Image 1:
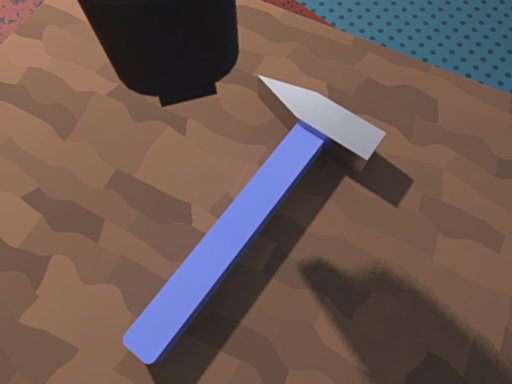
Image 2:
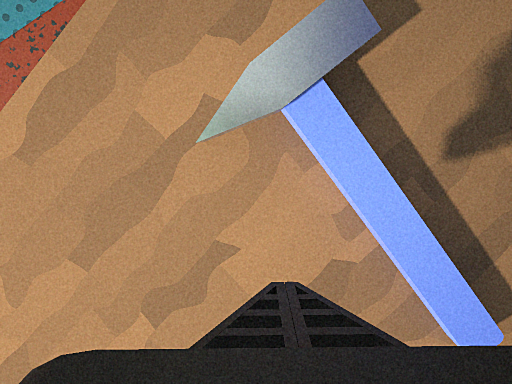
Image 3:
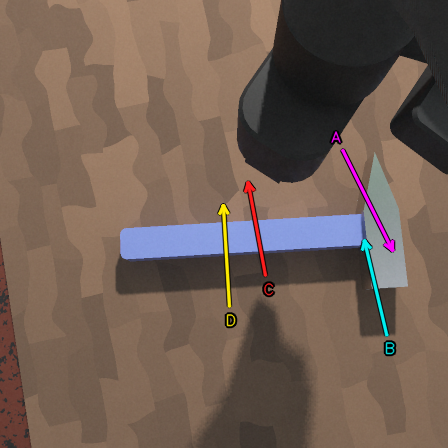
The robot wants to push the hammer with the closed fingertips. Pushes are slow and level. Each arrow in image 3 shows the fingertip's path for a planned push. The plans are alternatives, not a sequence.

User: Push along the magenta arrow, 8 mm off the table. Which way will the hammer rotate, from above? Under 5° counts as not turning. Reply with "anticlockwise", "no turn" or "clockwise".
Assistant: clockwise

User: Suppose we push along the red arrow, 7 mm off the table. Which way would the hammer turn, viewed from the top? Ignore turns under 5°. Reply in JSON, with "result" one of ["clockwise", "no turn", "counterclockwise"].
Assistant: {"result": "clockwise"}
